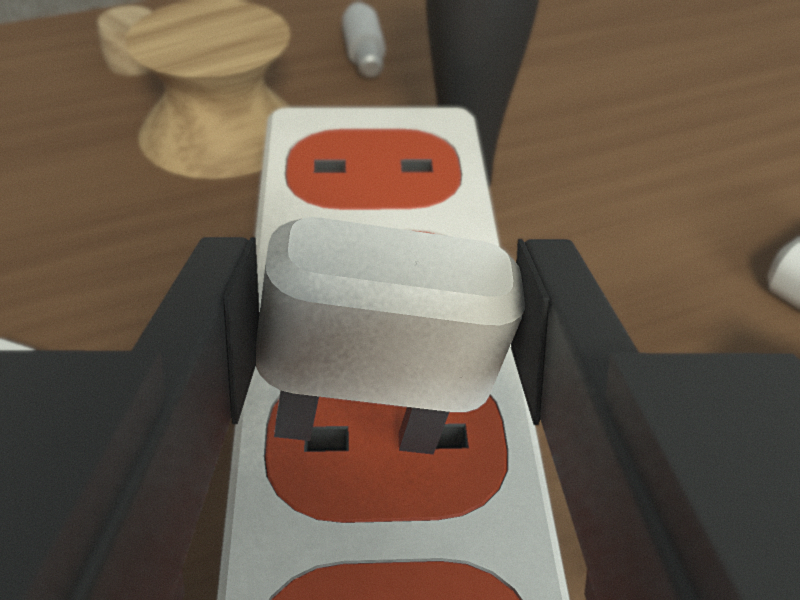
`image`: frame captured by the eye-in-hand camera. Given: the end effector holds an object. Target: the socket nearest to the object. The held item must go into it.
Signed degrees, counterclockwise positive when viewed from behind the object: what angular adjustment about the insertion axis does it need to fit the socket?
+2.4
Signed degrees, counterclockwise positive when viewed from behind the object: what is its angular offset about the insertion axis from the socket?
-2.4
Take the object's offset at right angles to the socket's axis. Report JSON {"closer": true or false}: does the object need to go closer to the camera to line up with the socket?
{"closer": false}
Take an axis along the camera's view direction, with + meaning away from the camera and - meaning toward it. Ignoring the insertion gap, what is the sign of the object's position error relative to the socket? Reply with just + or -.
-
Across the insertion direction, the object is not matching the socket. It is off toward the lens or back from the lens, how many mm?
Toward the lens, 4.2 mm.
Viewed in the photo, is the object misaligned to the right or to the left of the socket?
Left
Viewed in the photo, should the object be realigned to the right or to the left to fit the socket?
Right
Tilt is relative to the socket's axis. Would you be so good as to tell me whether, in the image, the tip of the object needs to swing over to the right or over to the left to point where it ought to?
It needs to swing 9.2° over to the right.
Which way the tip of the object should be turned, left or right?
It should be turned to the right.
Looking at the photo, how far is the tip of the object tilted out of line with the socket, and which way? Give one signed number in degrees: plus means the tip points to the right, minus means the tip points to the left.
-9.2°
